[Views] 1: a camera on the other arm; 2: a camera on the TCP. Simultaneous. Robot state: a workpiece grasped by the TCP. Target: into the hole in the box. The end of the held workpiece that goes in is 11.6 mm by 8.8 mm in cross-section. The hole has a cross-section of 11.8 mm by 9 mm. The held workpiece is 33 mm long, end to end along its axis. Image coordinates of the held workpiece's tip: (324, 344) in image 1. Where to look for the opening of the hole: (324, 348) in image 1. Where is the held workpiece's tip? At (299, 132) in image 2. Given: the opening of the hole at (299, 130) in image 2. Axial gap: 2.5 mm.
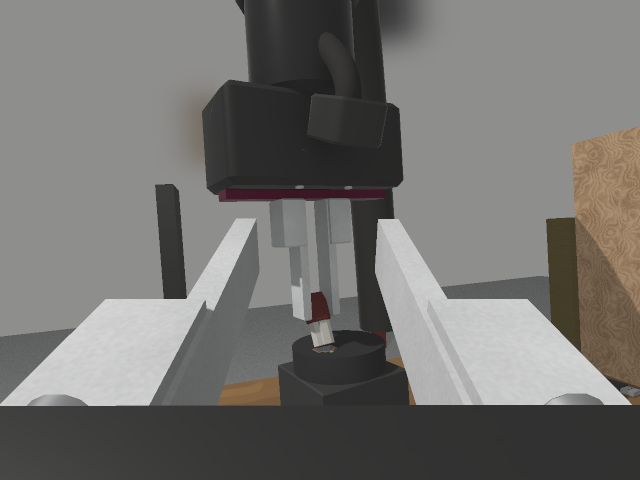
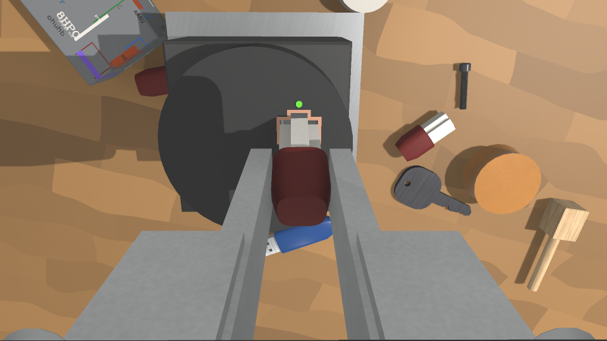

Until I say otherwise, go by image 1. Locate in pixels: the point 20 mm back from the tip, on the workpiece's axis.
(317, 313)
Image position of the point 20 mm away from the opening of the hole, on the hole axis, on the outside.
(322, 317)
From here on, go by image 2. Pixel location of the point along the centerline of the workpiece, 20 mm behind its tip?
(300, 176)
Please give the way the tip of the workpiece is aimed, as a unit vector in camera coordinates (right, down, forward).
[-0.03, -0.65, 0.76]
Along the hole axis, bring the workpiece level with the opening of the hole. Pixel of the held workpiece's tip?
(299, 130)
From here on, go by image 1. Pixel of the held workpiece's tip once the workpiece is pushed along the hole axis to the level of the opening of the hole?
(324, 348)
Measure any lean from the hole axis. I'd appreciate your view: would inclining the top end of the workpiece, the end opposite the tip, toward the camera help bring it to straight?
Yes
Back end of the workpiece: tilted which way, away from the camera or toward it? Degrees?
Away from the camera, 16.9°
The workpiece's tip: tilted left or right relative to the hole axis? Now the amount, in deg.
10.2° right
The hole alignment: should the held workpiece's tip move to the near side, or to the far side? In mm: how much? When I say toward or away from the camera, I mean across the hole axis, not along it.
0.0 mm
